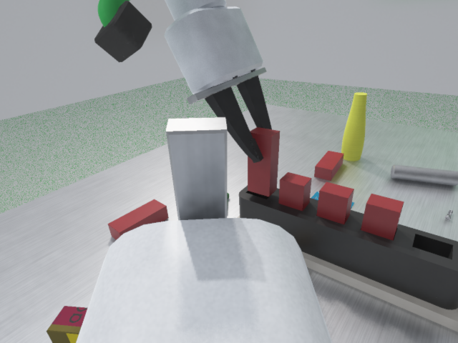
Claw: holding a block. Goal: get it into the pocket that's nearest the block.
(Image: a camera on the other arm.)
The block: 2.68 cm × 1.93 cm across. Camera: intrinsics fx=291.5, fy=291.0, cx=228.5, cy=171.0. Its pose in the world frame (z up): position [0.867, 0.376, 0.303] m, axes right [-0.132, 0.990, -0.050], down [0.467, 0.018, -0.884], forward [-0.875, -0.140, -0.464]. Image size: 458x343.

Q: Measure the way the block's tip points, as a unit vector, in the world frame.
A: [0.04, -0.02, -1.00]

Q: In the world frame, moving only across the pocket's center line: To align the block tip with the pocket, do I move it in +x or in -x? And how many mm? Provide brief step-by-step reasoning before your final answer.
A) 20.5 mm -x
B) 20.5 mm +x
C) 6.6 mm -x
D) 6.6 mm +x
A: Move right ≈ -2.1 mm, along [-0.03, 1.00, 0.00]
Move away from the camera ≈ 6.7 mm, along [-1.00, -0.03, 0.00]
x: -2.1 × -0.03 + 6.7 × -1.0 = -6.6 mm
=> C

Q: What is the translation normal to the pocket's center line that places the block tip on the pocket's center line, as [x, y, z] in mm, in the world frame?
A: [-6.6, -2.4, 0.0]

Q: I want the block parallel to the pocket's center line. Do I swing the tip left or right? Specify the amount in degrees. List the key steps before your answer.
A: Tip at (262, 190)
50 mm back along its center line: (263, 148)
If it were straight, that would be at (262, 149)
The difference has a component of 1.1 px right
At about 0.96 px/mm, that's 1.1 / 0.96 = 1.1 mm
Its tail end leans asin(1.1 / 50) = 1° that way, so its tip points left
=> 1 degree right

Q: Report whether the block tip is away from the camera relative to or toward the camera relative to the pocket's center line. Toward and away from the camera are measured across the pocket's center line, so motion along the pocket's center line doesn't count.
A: toward

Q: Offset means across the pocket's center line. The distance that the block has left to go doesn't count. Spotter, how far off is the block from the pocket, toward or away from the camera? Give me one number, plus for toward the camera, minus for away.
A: +6.7 mm

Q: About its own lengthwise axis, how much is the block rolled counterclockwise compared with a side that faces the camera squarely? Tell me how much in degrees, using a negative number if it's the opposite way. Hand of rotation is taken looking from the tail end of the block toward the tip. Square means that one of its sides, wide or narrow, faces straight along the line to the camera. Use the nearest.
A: -26
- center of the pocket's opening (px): (260, 191)
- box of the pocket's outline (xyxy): [245, 184, 275, 199]
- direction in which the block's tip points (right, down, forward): [0.02, 0.90, 0.43]
